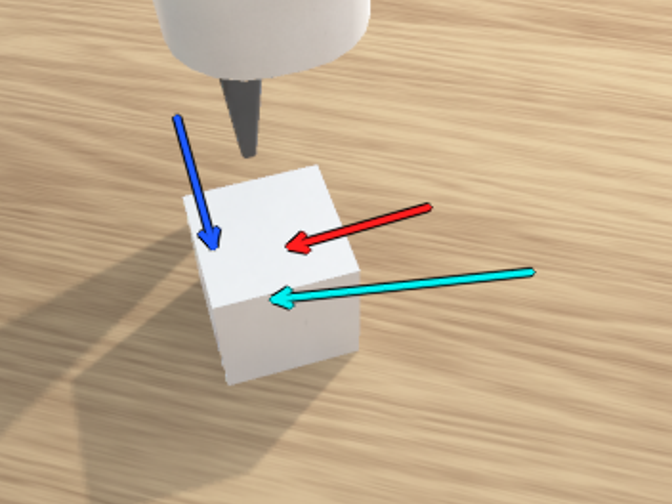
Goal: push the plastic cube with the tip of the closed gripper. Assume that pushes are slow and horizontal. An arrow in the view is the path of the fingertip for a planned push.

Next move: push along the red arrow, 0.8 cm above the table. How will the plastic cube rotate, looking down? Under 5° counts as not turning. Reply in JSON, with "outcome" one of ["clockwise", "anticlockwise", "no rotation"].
{"outcome": "anticlockwise"}
